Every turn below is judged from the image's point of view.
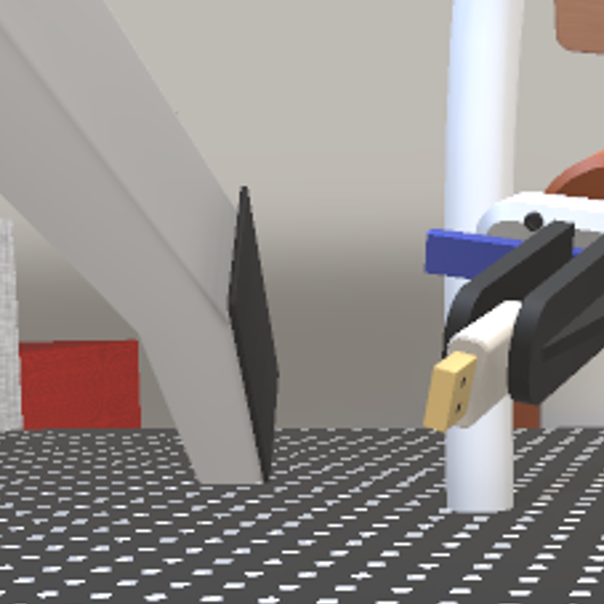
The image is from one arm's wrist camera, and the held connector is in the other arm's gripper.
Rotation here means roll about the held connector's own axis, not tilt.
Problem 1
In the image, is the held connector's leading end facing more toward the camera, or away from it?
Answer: Toward
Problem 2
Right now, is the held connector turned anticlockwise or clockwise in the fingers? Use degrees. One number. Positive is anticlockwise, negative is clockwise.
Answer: -7
